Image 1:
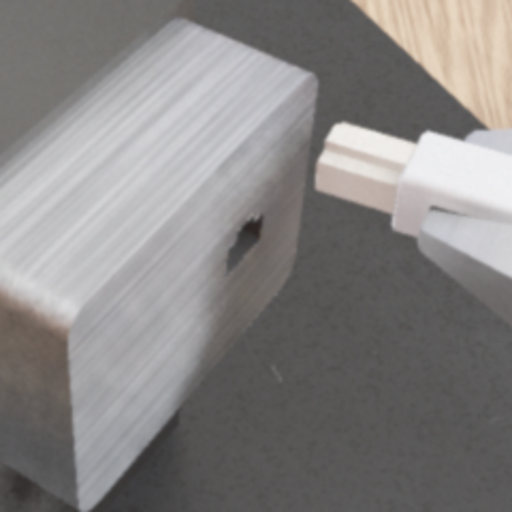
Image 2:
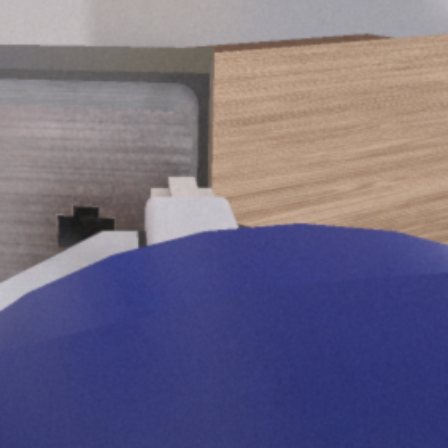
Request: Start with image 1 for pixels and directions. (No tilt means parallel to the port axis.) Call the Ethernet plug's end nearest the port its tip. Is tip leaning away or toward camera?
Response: toward

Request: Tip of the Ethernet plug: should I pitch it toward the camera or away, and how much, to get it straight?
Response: Away, 4°

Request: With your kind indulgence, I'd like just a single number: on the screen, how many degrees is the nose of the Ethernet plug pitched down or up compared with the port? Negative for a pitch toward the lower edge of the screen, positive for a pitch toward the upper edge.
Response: -7°

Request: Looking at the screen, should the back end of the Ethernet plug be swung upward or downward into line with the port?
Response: downward

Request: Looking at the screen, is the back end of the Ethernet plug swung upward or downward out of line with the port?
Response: upward

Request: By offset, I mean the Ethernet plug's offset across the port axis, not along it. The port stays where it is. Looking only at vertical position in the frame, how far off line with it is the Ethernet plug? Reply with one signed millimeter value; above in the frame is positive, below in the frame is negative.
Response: +20.5 mm

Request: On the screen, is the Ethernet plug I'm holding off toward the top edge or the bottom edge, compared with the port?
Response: top

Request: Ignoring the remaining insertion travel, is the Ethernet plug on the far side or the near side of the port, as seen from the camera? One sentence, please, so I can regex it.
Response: It is on the far side.

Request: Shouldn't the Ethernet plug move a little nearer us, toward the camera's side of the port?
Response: Yes
